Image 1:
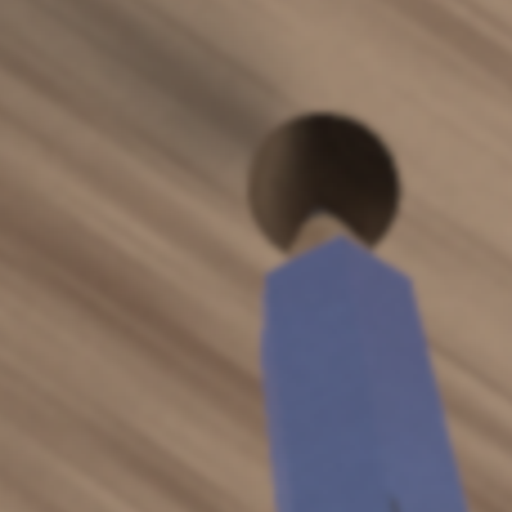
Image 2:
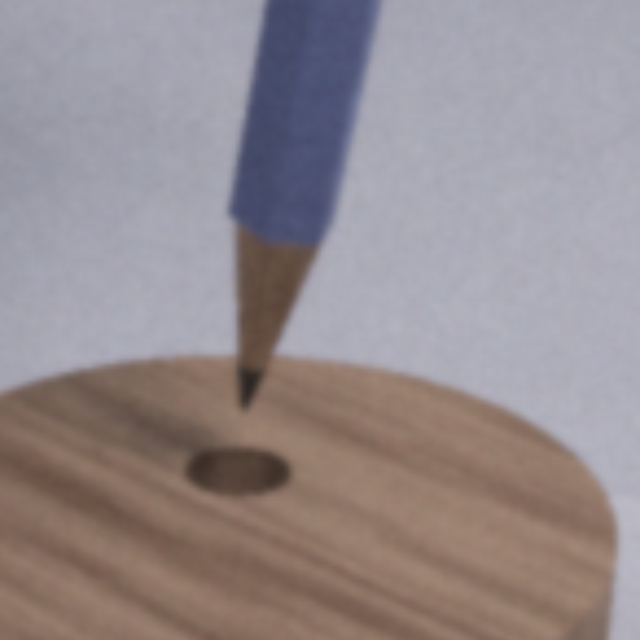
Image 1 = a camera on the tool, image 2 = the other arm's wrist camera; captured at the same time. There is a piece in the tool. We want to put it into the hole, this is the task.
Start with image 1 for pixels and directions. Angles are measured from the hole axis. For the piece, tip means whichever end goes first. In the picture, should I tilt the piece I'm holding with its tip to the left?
No
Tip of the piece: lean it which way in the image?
Right
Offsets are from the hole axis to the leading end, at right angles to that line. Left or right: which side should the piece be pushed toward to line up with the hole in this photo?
left
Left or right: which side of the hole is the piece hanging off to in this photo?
right
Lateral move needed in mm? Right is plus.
-0.8 mm
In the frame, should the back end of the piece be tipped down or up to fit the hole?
up
